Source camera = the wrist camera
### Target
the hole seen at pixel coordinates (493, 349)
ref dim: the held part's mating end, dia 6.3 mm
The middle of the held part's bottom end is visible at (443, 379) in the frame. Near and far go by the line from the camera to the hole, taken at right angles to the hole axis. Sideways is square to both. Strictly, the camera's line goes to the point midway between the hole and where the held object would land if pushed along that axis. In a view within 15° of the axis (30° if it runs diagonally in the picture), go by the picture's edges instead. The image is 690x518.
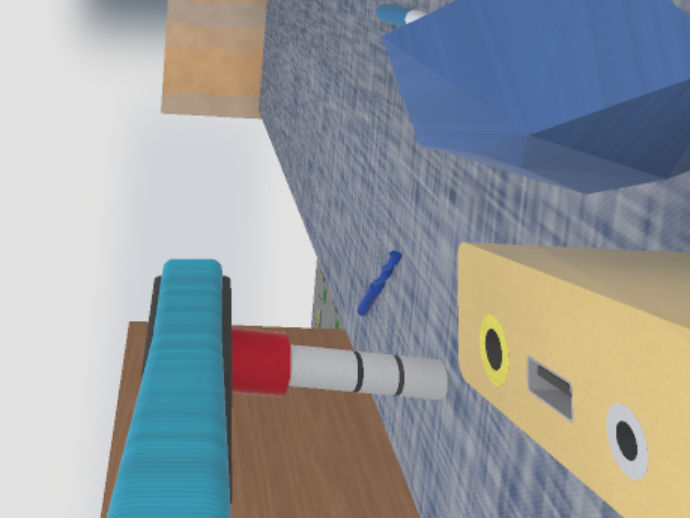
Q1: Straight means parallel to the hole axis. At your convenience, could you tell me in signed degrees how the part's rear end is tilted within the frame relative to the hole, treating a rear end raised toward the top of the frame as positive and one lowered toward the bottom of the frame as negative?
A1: +3.0°
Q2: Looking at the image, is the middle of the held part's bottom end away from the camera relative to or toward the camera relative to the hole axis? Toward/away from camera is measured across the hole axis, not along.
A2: away
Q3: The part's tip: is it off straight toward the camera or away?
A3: Away, by 7.7°.
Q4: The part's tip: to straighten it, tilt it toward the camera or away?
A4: Toward, by 7.7°.
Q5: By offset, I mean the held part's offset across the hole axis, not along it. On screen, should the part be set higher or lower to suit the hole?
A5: higher
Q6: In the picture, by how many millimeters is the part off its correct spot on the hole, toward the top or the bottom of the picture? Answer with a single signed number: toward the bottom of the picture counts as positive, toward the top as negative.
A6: +5.1 mm
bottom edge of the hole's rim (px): (496, 370)
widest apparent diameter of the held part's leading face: 28 px
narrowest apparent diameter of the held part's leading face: 12 px
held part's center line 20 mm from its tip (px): (337, 369)
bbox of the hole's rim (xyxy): [485, 328, 502, 370]
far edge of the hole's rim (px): (485, 349)
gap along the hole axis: 7.5 mm
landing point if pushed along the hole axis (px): (484, 381)
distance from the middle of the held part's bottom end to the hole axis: 7.5 mm
